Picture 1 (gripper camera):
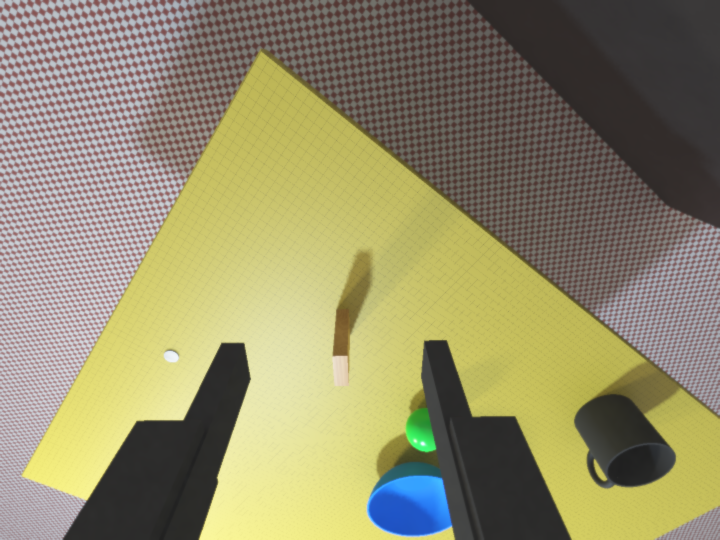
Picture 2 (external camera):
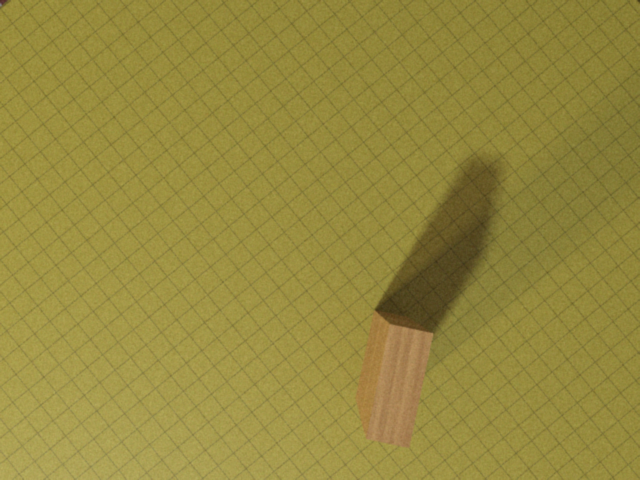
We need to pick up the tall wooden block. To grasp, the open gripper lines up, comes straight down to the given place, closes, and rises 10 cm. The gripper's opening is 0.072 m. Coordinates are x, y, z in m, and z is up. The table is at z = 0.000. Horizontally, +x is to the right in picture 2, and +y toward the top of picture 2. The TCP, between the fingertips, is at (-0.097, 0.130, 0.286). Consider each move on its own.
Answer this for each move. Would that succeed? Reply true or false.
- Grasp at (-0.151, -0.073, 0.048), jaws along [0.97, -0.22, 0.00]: true
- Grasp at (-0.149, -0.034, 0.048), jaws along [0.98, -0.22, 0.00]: true
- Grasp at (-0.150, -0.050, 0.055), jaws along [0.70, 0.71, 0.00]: true
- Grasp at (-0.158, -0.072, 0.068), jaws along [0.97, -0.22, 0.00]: true
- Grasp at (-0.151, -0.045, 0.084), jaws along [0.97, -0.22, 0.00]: true
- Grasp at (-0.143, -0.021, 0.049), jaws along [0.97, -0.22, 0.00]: true
